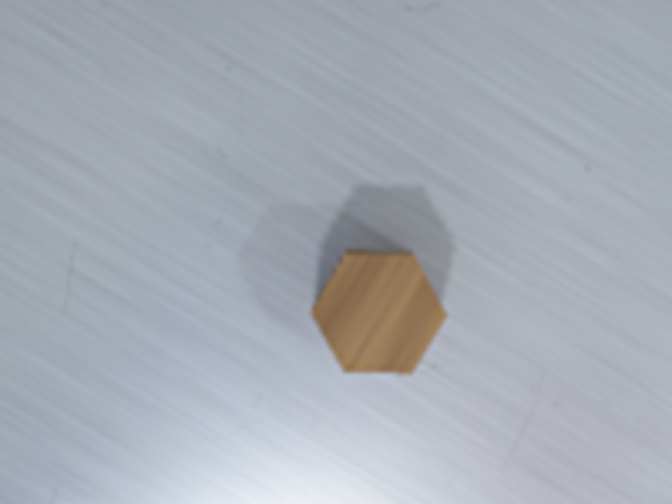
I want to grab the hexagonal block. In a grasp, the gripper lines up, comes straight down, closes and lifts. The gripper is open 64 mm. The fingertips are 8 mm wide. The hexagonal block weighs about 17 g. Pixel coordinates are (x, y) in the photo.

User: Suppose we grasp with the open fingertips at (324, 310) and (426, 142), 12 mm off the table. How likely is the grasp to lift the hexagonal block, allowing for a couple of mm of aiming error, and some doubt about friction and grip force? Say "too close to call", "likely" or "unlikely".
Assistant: unlikely
